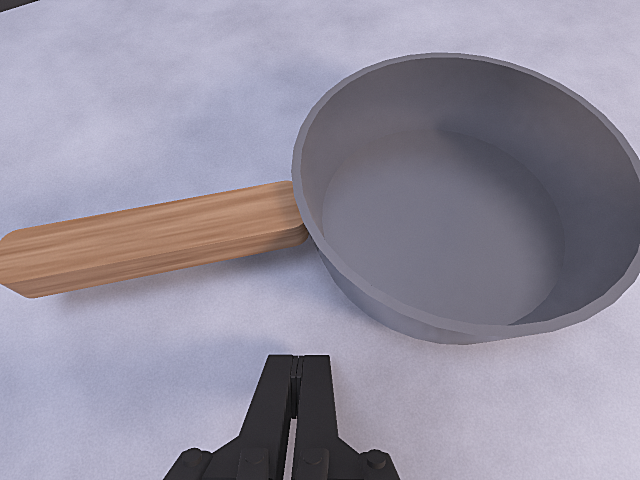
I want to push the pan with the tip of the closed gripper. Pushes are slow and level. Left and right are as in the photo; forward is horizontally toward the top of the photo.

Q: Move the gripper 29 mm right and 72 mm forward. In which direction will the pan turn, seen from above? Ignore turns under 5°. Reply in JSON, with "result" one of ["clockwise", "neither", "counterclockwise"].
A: {"result": "clockwise"}
